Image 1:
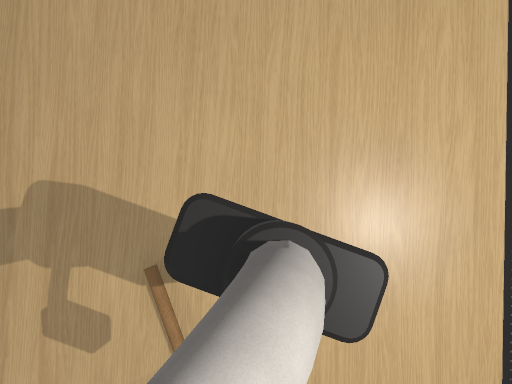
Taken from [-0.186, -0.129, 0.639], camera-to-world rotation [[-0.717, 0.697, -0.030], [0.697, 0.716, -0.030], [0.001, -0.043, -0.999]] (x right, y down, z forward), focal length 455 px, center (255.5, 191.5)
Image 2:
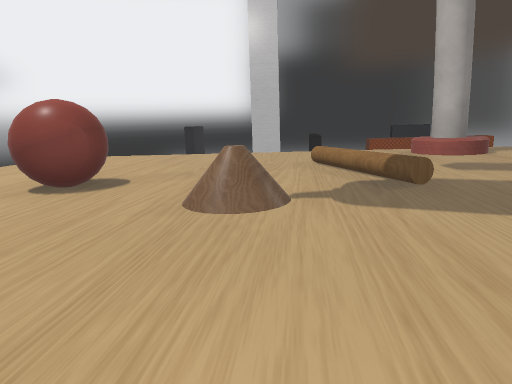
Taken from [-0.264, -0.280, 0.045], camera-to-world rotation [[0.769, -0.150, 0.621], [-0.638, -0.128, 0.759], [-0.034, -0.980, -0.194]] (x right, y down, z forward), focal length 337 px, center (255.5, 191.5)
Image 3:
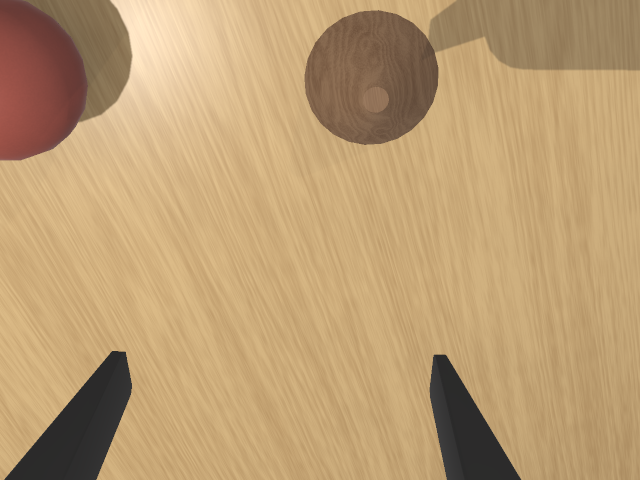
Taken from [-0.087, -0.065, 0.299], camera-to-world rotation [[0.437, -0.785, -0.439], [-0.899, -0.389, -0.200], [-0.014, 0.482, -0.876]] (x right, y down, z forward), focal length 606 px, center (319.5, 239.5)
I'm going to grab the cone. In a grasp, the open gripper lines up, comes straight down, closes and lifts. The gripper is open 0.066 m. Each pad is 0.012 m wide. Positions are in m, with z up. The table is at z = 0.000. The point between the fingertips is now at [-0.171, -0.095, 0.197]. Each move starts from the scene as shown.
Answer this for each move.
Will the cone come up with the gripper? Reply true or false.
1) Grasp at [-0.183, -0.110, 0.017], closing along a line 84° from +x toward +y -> false
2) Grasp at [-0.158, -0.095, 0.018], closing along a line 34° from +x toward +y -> false
